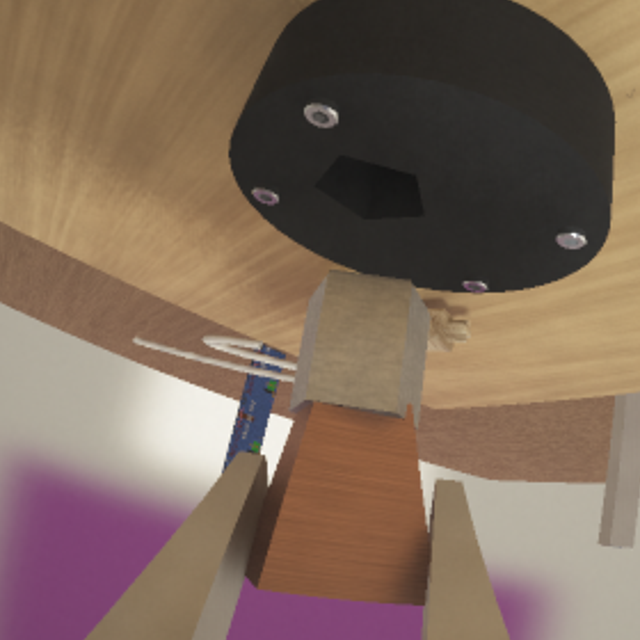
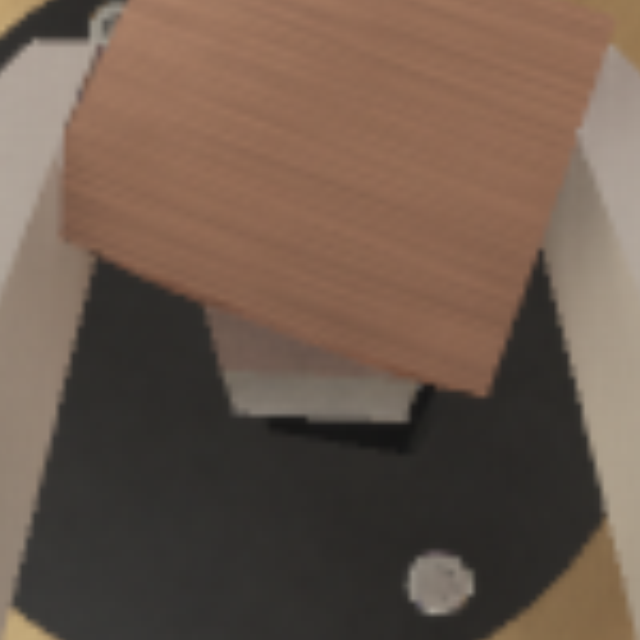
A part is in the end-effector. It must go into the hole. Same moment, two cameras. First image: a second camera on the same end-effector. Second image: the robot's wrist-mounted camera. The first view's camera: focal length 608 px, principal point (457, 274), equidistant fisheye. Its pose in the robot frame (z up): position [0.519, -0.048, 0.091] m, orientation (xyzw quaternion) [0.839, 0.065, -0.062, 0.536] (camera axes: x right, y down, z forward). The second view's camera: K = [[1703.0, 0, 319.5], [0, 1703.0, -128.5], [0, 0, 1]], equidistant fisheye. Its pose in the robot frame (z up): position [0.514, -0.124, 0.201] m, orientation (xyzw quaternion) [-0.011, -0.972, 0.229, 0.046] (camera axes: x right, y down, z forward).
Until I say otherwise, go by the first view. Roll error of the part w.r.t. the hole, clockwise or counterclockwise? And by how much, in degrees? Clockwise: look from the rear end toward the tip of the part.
6° counterclockwise
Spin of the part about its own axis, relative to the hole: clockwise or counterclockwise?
counterclockwise
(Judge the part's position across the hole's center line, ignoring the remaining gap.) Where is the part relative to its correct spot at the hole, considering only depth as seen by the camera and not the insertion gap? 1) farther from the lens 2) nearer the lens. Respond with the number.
2
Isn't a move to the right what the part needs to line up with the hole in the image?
No
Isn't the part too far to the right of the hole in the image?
Yes
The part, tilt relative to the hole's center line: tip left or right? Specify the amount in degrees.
5° left
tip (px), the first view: (370, 295)
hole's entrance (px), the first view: (371, 191)
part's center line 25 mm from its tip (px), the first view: (351, 423)
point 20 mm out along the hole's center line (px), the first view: (347, 276)
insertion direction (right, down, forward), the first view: [0.17, -0.89, 0.42]
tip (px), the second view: (325, 308)
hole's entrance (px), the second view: (358, 344)
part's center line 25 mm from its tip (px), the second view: (326, 242)
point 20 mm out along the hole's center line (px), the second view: (380, 305)
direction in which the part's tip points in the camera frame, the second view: [0.00, 0.45, 0.89]
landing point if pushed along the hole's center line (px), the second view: (306, 354)
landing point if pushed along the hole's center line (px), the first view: (396, 193)
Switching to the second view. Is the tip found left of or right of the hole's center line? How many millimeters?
5 mm left
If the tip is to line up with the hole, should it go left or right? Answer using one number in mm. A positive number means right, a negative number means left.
5
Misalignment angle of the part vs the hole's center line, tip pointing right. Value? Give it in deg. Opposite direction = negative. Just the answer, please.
5
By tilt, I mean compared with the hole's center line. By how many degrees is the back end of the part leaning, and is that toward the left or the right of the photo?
5°, toward the left.
